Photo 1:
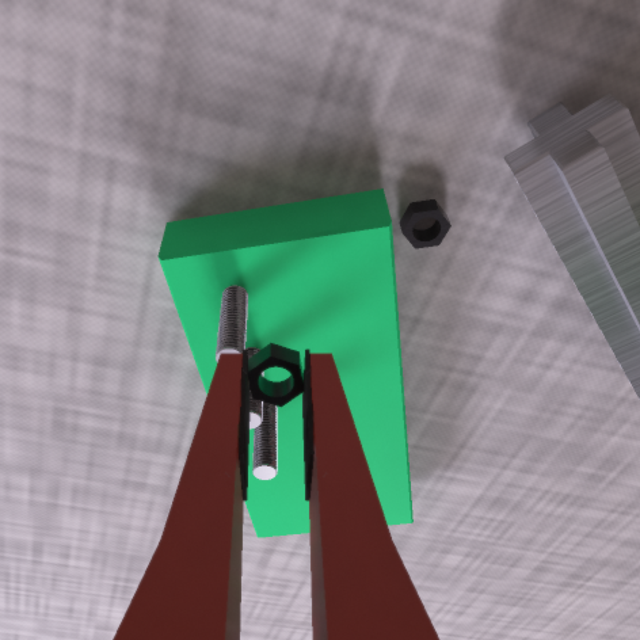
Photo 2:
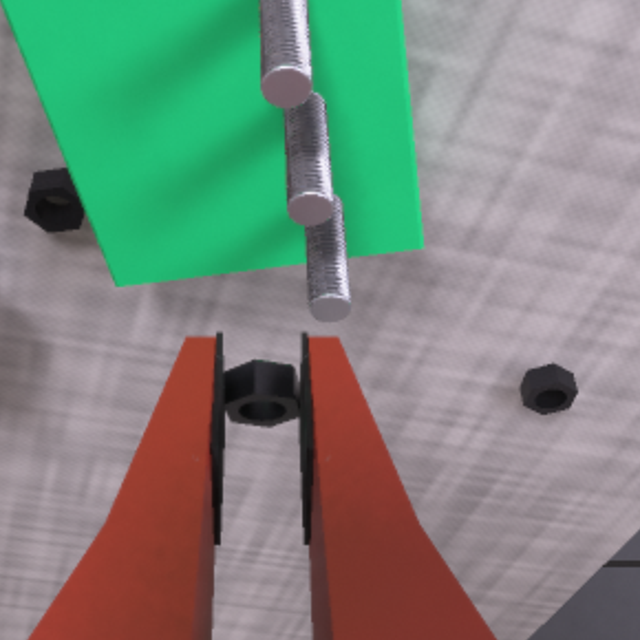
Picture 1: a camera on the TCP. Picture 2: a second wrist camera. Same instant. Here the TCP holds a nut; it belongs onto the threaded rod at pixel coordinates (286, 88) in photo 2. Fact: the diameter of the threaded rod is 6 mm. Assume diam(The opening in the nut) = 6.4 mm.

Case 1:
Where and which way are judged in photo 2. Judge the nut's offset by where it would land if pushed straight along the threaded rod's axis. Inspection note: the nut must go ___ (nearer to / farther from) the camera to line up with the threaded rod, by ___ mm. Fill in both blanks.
Nearer to, 42 mm

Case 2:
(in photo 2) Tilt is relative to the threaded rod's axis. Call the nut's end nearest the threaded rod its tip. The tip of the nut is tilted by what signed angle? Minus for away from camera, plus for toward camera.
+12°

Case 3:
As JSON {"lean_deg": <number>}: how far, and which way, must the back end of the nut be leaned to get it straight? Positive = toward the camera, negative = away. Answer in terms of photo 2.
{"lean_deg": 12}

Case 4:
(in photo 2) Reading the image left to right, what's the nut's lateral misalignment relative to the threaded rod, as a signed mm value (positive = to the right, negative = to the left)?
-4 mm

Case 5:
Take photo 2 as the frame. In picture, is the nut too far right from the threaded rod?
No
